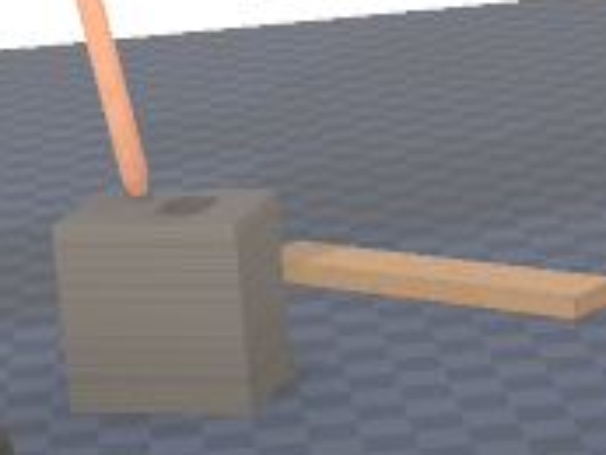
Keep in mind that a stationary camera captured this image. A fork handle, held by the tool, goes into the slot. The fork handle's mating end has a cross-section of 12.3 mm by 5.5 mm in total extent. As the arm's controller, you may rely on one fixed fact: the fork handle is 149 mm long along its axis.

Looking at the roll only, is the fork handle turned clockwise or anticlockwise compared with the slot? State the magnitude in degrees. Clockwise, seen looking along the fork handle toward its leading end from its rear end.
Hard to tell from this view: somewhere between 8° clockwise and 23° anticlockwise. A closer look or another angle would help.
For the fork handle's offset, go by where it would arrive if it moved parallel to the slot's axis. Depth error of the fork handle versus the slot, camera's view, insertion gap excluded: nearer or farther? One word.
farther
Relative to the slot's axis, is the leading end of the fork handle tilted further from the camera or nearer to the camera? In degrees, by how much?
Nearer, 4°
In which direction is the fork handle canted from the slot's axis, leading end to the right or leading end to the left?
Right
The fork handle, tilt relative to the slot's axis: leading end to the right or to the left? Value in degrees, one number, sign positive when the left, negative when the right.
-9
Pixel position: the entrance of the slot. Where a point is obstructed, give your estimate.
(187, 205)
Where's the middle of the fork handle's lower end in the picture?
(139, 193)
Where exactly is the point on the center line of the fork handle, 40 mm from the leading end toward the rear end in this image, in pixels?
(95, 23)
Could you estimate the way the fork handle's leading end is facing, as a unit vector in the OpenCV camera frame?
[0.25, 0.95, 0.18]
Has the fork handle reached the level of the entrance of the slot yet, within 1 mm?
Yes
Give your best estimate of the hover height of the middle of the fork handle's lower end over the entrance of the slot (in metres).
0.0008 m
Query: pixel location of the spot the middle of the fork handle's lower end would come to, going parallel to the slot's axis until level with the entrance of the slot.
(139, 196)
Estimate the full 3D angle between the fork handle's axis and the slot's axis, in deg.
10°
